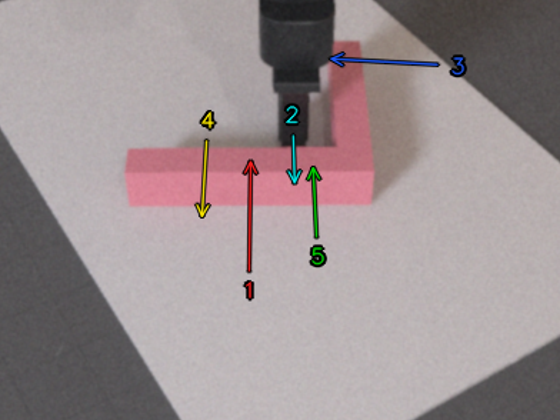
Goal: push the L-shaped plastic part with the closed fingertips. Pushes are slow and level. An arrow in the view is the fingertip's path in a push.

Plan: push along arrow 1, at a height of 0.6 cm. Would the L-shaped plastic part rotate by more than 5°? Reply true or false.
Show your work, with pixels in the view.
The push goes from (249, 271) to (250, 161).
In the view, it goes mostly up.
The center of mass is at (292, 146). Projected to the push's height, it's at (292, 155).
The push's line passes left of the center of mass.
Pushing up, left of the center of mass, turns it clockwise.
Answer: true
